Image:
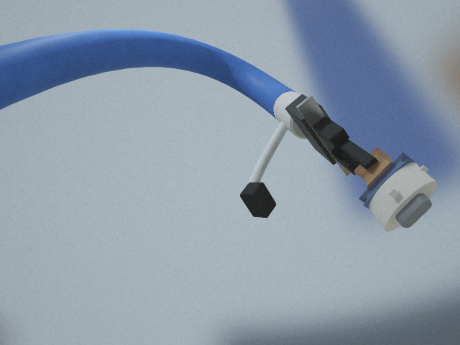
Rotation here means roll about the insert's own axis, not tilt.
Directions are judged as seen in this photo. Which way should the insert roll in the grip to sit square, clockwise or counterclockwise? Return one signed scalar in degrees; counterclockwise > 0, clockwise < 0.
-16

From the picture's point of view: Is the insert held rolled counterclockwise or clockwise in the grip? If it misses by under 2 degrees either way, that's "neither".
Counterclockwise

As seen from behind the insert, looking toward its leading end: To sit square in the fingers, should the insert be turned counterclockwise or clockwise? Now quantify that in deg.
16 degrees counterclockwise

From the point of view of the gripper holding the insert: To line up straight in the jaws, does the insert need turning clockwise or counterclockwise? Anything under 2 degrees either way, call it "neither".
Counterclockwise
